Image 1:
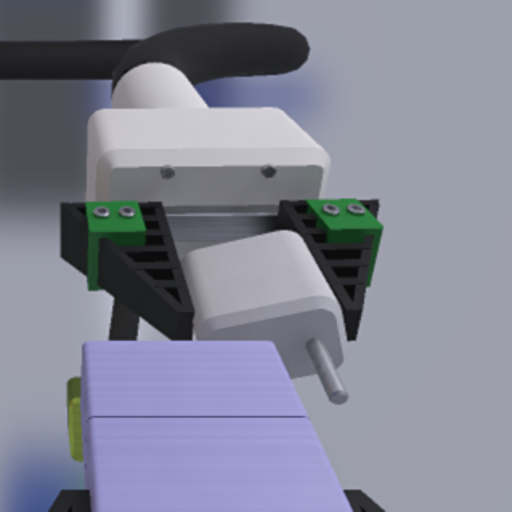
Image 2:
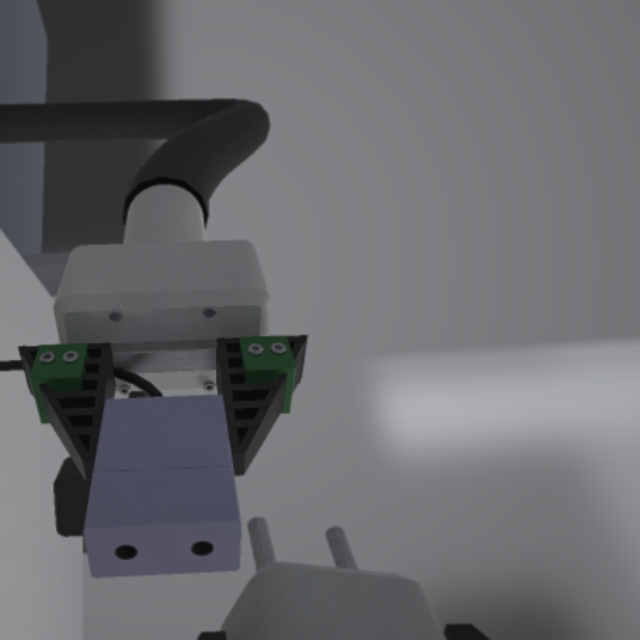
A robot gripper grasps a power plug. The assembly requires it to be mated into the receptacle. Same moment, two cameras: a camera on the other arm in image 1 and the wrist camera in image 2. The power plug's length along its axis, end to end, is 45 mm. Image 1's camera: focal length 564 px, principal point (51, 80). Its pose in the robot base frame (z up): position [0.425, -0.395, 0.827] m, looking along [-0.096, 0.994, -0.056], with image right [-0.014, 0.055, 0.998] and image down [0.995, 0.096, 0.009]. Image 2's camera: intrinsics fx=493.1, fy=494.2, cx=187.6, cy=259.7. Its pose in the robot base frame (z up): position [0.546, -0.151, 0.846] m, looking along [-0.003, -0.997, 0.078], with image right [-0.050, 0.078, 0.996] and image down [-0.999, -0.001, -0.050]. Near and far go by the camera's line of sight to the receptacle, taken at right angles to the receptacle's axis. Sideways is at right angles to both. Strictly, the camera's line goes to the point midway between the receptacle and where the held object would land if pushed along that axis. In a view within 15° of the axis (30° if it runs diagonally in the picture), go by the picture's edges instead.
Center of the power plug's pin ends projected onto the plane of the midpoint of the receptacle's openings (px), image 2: (289, 498)
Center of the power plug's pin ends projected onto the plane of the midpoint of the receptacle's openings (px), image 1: (309, 436)
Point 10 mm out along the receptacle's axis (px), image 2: (163, 592)
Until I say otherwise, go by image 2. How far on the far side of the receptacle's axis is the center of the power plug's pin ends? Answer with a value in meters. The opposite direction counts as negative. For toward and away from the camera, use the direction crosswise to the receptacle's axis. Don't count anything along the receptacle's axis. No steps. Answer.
-0.0141
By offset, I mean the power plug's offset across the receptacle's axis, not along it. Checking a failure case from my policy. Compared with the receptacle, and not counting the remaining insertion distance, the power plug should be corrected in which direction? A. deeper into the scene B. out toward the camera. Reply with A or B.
A
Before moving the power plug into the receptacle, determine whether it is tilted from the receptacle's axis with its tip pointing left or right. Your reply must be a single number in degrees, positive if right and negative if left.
-2.4
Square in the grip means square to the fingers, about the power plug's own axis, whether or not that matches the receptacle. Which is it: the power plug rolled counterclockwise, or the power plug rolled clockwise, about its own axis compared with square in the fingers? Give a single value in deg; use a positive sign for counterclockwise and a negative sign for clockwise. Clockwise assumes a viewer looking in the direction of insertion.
-18.5
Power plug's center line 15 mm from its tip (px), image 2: (317, 598)
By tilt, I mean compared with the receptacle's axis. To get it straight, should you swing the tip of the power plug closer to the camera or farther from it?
farther
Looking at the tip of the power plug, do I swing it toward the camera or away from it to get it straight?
Away
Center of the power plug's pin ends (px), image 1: (296, 407)
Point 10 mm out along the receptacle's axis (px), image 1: (165, 339)
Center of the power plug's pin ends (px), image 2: (295, 526)
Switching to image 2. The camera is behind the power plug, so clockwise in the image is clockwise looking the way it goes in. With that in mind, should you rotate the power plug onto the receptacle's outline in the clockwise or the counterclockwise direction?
Rotate it in the counterclockwise direction.
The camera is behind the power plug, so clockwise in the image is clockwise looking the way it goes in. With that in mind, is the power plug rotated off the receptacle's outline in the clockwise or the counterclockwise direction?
It's rotated off in the clockwise direction.
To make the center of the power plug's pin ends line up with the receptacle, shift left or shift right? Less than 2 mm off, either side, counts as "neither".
Left
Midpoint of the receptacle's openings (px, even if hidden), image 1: (175, 377)
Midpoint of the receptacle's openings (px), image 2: (164, 550)
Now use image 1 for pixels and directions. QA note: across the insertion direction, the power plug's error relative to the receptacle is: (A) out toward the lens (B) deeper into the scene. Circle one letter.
B
